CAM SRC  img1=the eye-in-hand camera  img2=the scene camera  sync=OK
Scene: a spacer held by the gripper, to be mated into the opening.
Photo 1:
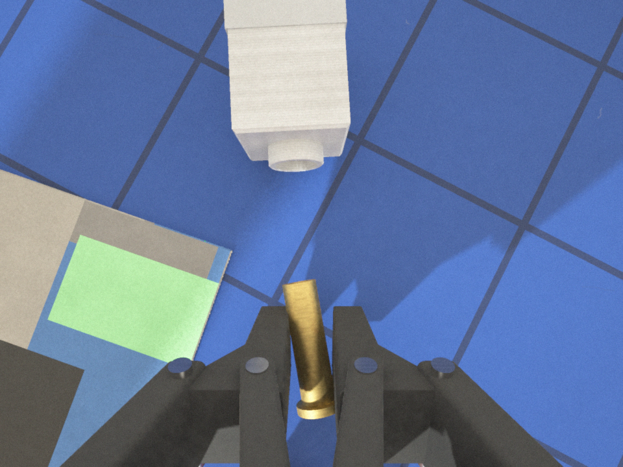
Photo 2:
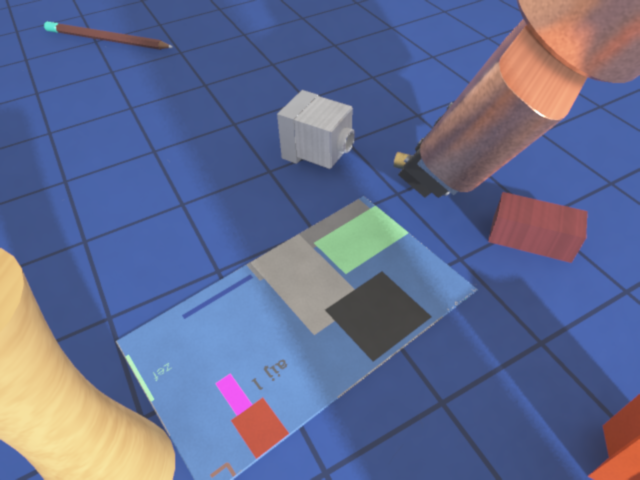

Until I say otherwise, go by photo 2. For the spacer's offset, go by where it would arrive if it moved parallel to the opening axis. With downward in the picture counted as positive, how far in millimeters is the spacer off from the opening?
+1.3 mm
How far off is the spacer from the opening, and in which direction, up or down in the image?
1.3 mm down
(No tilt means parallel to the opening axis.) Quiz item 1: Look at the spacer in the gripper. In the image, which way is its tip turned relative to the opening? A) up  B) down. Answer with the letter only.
B
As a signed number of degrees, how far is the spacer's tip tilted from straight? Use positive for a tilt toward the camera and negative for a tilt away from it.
+5.2°
